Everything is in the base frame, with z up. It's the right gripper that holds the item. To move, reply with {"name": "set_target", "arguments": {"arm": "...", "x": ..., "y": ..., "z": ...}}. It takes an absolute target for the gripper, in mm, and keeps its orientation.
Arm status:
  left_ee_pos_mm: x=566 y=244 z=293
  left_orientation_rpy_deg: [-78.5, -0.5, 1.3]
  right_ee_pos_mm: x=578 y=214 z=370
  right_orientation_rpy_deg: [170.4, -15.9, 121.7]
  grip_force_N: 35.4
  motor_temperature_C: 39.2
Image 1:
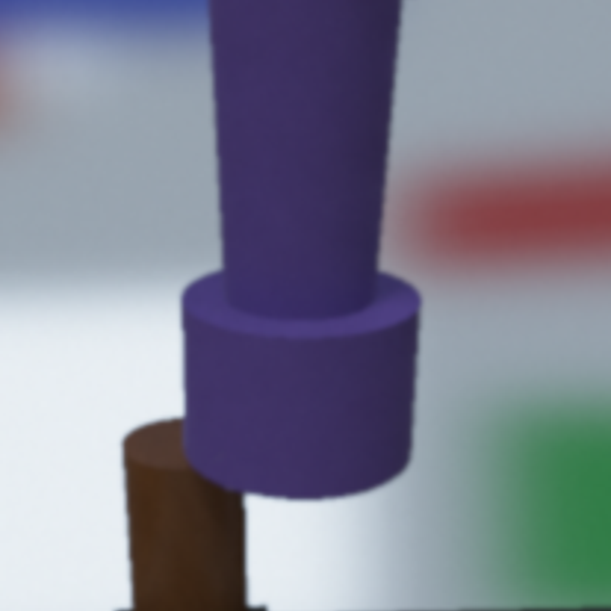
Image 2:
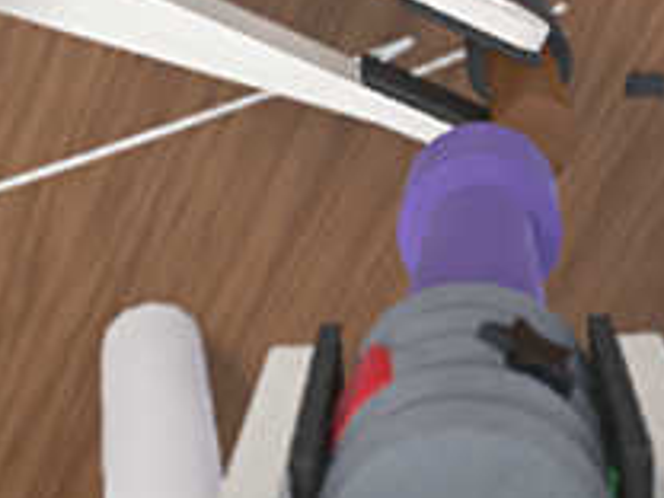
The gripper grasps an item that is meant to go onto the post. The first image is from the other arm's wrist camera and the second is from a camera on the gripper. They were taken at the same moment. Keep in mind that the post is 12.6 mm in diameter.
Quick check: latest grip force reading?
35.4 N
